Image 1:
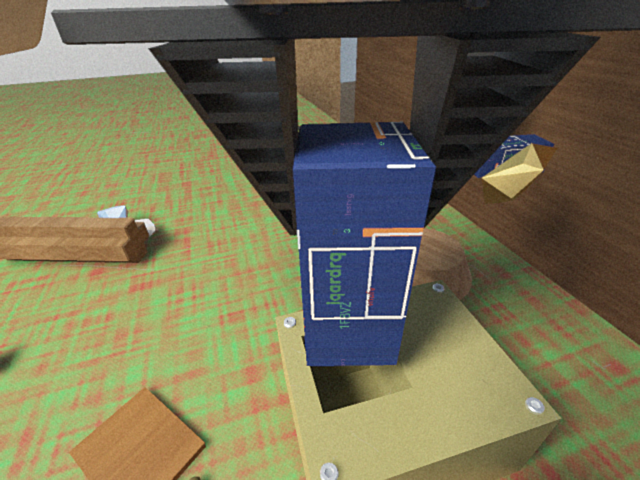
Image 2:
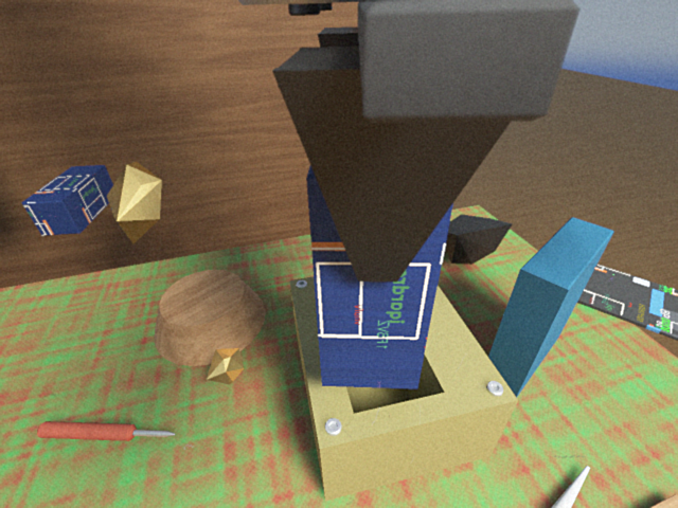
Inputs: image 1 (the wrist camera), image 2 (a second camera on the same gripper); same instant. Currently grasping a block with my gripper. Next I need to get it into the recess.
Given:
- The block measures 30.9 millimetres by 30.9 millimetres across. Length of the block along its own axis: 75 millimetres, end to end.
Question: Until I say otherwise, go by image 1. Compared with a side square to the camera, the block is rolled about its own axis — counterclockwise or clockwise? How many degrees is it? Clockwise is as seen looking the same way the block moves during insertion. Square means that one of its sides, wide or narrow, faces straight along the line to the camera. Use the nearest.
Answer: 6° counterclockwise
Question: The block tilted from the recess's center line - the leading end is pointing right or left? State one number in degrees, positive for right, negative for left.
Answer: -1
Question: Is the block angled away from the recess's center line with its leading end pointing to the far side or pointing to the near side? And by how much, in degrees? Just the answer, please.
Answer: 0°
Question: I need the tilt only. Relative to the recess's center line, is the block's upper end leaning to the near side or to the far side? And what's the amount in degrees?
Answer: 0°
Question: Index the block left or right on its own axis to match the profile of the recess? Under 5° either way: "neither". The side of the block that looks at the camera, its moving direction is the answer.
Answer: Right
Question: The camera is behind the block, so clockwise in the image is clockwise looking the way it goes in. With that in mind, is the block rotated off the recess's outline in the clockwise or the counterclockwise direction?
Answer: It's rotated off in the clockwise direction.
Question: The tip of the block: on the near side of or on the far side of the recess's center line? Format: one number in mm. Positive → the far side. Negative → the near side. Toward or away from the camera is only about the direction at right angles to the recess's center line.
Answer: 6.3
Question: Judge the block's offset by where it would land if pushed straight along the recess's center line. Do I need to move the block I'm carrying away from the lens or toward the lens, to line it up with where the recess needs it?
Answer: I need to move it toward the lens.
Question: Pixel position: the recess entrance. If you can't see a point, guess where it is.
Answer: (352, 359)
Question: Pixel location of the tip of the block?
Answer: (348, 330)
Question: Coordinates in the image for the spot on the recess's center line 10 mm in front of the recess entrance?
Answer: (353, 343)
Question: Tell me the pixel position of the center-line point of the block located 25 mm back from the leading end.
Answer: (350, 283)
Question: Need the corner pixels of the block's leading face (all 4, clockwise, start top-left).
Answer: (310, 303), (380, 302), (392, 364), (309, 365)
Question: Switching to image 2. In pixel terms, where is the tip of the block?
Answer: (368, 350)
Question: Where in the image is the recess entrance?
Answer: (384, 363)
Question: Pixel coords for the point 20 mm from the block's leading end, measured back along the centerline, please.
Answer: (369, 311)
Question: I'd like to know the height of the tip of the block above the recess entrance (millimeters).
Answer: 9.0
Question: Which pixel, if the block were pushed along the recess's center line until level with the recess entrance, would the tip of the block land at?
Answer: (367, 366)
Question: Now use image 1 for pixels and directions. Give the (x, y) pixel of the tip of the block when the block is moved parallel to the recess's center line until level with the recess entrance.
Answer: (347, 345)
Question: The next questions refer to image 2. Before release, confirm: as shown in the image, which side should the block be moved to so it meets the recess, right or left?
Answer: Right
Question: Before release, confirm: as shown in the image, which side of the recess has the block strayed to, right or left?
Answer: Left
